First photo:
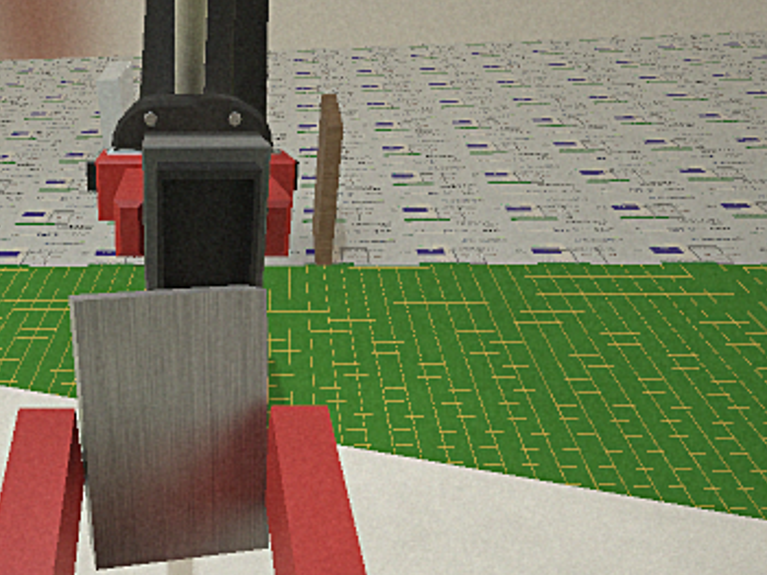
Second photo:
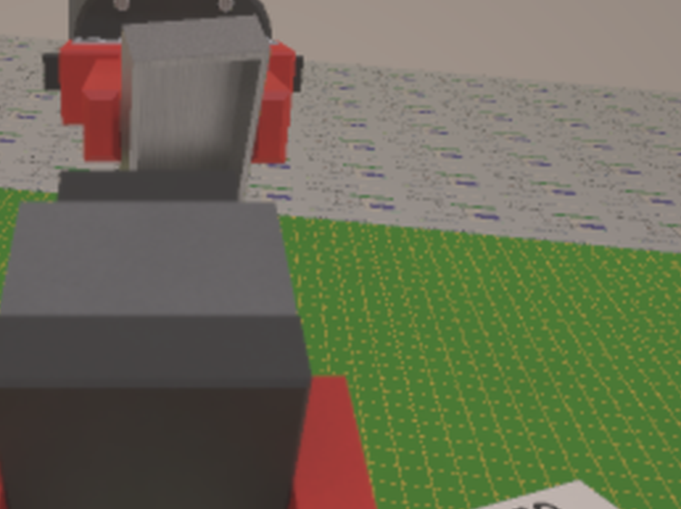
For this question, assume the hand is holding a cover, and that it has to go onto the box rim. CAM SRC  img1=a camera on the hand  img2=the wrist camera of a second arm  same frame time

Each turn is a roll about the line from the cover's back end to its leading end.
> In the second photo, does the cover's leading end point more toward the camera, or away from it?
Toward
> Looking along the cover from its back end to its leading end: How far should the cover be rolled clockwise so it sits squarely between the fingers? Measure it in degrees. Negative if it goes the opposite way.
2
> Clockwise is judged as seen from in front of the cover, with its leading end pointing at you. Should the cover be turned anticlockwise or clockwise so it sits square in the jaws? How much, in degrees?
Anticlockwise, 2°
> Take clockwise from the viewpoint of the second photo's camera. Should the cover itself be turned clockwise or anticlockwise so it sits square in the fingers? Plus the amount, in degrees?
Anticlockwise, 2°
